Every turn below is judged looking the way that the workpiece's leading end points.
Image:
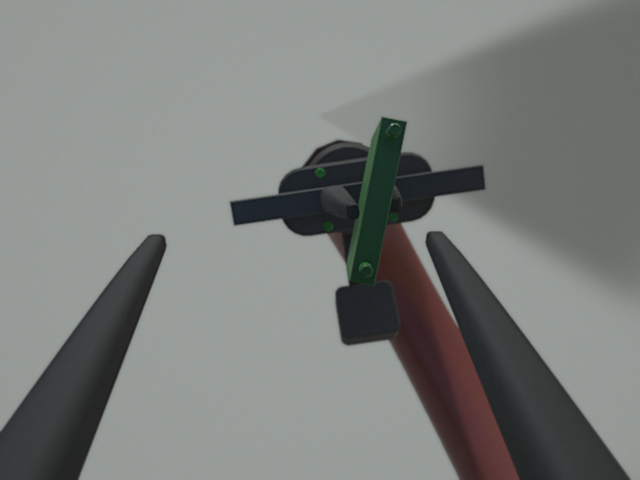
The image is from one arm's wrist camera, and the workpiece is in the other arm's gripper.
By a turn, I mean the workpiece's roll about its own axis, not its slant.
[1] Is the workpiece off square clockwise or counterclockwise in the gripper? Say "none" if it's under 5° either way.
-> Counterclockwise
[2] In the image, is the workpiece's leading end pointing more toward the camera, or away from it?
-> Toward
